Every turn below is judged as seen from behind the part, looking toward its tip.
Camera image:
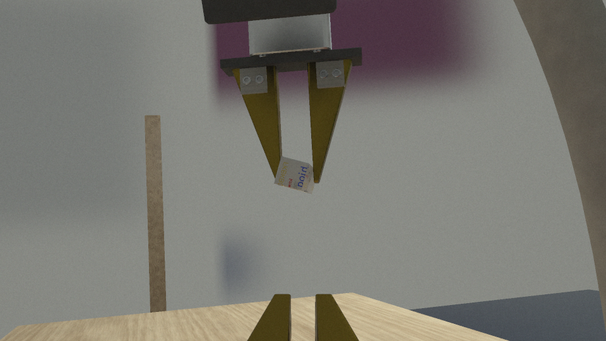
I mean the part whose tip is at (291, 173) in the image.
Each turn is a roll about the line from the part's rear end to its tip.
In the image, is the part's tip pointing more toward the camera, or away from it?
toward

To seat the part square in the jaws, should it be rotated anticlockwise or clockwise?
clockwise
